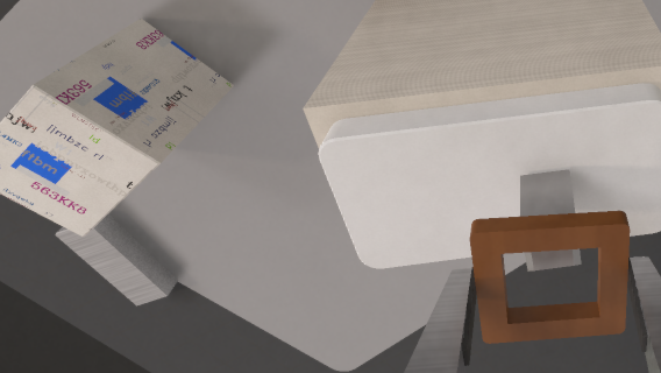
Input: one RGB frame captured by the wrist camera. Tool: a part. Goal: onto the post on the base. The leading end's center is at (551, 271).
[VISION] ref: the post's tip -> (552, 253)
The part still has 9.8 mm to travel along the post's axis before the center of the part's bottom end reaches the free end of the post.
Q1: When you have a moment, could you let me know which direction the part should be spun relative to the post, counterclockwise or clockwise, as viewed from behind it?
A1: Counterclockwise
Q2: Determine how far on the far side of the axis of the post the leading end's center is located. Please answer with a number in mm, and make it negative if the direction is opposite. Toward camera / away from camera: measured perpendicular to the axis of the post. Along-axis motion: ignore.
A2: -3.7
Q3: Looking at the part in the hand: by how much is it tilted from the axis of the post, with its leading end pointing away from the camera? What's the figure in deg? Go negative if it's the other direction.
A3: 2
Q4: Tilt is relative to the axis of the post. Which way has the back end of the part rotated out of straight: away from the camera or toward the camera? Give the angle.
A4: Toward the camera, 2°
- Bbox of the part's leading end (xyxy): [470, 209, 626, 327]
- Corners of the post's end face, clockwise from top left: (529, 241), (570, 235), (574, 265), (534, 270)
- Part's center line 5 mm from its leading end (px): (552, 286)
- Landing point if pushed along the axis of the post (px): (550, 243)
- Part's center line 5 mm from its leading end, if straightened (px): (552, 287)
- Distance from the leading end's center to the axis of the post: 3.8 mm
